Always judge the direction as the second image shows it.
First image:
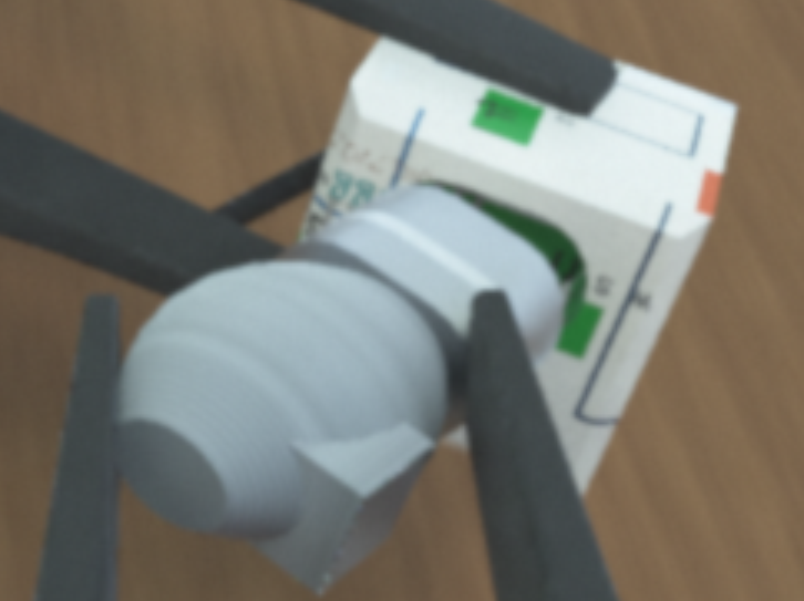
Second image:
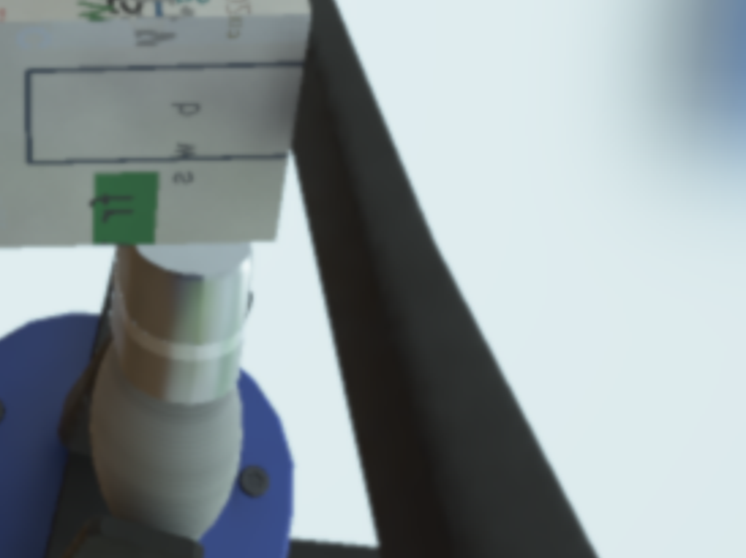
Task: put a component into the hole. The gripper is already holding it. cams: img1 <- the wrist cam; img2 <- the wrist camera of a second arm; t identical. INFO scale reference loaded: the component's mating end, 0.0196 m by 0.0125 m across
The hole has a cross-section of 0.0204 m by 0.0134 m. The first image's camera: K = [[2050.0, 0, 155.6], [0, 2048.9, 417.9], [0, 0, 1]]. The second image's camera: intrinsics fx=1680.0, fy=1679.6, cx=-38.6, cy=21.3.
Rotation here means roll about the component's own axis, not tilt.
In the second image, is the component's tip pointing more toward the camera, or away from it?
toward
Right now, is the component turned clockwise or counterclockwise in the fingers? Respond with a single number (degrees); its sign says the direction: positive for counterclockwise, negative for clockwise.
+21
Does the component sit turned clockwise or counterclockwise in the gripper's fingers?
counterclockwise
